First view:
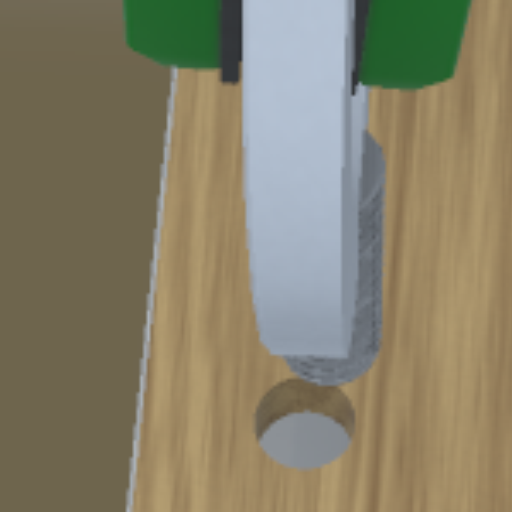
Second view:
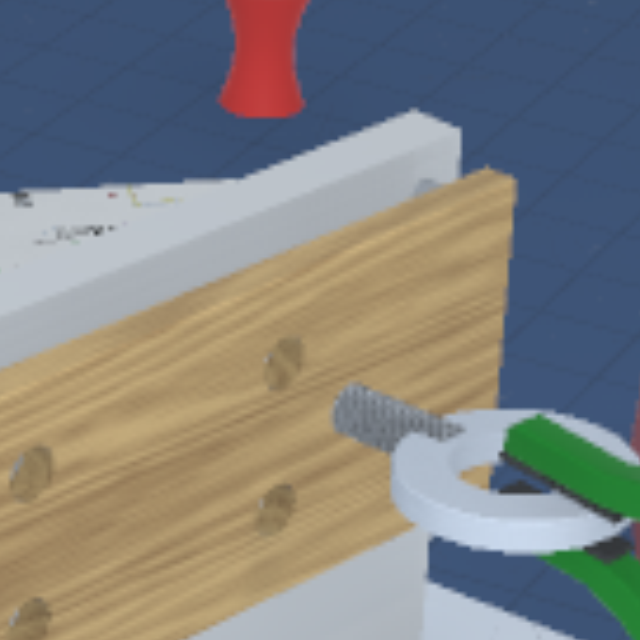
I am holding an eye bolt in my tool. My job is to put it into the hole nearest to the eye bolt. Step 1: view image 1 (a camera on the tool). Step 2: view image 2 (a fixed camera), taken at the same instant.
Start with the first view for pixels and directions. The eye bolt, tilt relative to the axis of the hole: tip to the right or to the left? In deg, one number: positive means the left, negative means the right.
-2
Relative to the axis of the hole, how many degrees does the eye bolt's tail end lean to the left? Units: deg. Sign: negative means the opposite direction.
+2
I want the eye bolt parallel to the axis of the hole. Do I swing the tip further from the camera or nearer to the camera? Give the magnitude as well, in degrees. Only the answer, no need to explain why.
further, 1°
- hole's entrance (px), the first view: [304, 422]
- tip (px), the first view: [330, 342]
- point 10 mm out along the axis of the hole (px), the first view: [303, 360]
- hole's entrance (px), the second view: [284, 363]
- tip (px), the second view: [347, 407]
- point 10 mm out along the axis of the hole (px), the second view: [333, 387]
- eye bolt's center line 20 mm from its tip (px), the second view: [452, 451]
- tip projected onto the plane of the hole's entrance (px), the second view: [282, 376]
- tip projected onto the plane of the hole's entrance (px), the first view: [329, 425]
